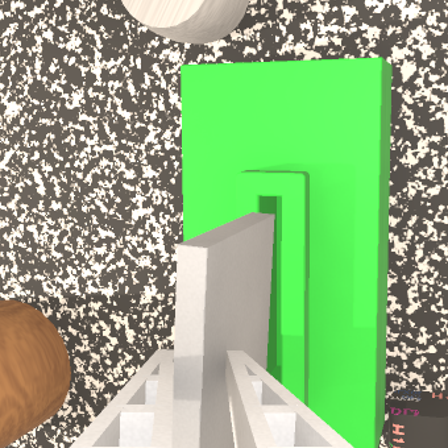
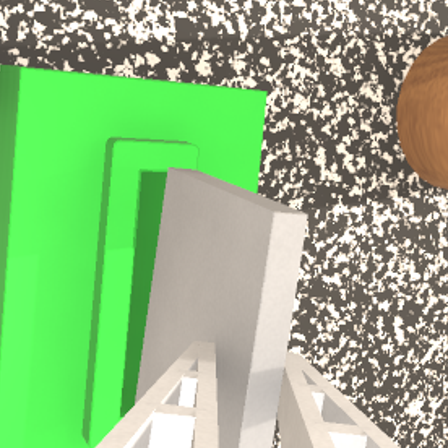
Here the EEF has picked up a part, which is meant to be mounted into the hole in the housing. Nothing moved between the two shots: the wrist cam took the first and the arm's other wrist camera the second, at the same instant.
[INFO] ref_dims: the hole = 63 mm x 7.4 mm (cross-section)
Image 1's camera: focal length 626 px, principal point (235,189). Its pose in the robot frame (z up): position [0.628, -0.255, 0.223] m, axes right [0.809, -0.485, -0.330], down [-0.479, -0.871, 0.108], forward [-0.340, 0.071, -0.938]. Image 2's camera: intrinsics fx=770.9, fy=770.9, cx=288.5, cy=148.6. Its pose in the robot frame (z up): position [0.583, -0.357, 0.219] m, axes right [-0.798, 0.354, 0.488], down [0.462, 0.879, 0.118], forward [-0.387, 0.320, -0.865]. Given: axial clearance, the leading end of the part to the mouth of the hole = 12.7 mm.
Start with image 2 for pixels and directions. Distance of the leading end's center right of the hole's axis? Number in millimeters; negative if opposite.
0.3
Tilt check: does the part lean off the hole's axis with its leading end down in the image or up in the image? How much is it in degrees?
Up, 1°
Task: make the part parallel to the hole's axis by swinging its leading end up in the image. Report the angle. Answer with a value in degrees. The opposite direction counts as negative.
-1
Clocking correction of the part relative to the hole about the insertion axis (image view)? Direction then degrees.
CCW 3 deg
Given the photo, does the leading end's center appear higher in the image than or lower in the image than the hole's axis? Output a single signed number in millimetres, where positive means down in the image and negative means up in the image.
-3.1
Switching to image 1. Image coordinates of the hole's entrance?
(269,295)
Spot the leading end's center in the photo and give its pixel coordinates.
(258,317)
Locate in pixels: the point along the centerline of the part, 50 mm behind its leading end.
(191,382)
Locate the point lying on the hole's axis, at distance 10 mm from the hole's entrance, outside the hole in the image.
(260,304)
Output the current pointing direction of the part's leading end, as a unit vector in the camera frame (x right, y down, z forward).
[0.33, -0.10, 0.94]
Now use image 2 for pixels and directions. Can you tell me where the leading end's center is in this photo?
(163,298)
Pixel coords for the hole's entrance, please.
(145,296)
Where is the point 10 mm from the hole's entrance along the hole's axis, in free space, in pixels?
(158,307)
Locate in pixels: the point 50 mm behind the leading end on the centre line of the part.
(258,380)
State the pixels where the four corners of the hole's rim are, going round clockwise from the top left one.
(141,171), (169,172), (148,415), (120,418)
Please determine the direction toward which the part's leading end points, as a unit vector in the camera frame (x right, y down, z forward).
[-0.48, -0.13, 0.87]
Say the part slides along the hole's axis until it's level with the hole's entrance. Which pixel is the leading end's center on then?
(145,284)
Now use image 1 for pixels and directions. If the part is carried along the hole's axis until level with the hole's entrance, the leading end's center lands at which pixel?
(269,305)
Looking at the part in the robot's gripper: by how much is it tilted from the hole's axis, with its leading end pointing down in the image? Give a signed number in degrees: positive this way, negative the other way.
1
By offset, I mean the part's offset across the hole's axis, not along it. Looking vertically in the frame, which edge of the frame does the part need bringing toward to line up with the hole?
The top edge
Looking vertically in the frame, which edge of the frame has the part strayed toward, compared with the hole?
The bottom edge
